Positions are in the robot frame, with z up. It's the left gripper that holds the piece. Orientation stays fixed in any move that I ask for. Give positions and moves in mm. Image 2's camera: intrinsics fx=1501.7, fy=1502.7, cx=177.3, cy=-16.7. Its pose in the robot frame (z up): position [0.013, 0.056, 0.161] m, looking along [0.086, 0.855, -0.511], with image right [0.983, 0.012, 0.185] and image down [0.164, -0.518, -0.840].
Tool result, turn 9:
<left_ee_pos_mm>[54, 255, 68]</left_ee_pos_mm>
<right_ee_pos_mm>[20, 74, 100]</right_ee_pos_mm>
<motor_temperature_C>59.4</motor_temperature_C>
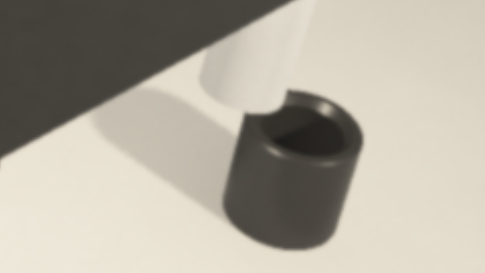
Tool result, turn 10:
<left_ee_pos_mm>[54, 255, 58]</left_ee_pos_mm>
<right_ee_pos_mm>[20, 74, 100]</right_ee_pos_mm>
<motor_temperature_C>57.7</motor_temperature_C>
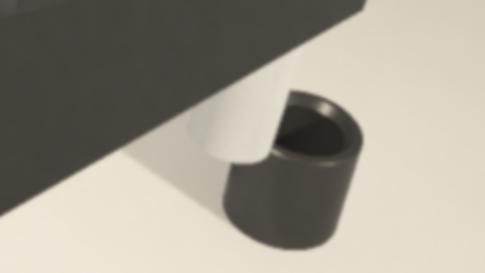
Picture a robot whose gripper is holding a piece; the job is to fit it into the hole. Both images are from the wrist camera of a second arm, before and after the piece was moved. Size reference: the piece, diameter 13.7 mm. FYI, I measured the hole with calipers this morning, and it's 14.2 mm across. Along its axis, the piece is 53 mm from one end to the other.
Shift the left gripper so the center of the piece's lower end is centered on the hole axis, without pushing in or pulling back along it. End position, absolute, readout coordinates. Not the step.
[67, 263, 58]
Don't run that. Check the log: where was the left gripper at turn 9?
[54, 255, 68]
